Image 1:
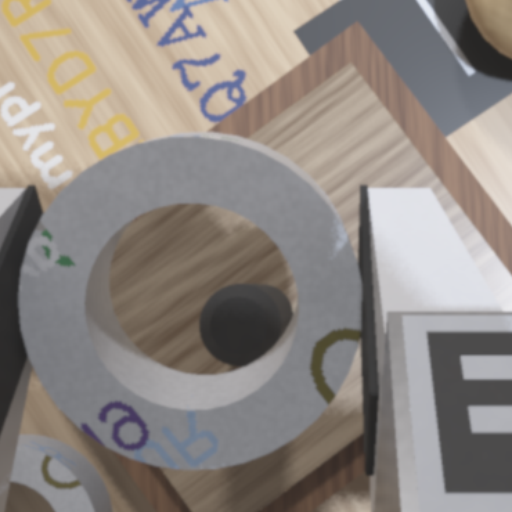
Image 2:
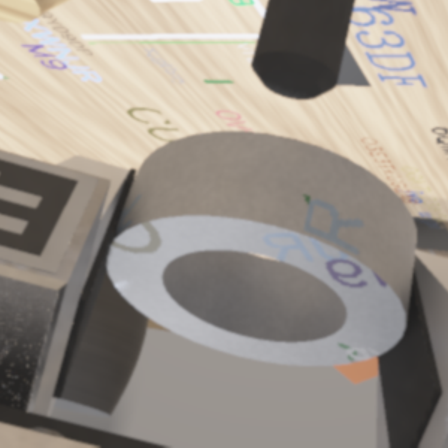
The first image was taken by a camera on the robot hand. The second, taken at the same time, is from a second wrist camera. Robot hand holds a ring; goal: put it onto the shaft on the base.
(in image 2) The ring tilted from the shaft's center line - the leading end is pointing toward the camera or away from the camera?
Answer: away
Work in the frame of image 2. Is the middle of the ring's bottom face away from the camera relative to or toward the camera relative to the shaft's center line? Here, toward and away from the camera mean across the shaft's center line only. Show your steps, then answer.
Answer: Leading end at x=274, y=216, shaft at x=291, y=85
Gap along the axis ≈ 15.8 mm
Pushed straight on, it lands at x=299, y=107
Its miss has a component of 18.6 px away from the camera
Scale that way ≈ 3.16 px/mm
Offset = 18.6 / 3.16 = 5.9 mm
Final answer: away
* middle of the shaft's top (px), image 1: x=238, y=325
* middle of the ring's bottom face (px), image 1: x=204, y=284
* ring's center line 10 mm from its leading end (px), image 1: x=194, y=305
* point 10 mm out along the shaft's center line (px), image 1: x=230, y=329
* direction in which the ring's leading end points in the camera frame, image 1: [-0.04, -0.17, 0.99]
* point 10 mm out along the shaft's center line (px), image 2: x=273, y=156
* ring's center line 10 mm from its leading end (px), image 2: x=256, y=287
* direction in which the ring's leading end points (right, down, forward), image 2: [0.19, -0.75, 0.63]
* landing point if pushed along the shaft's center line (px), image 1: x=221, y=284
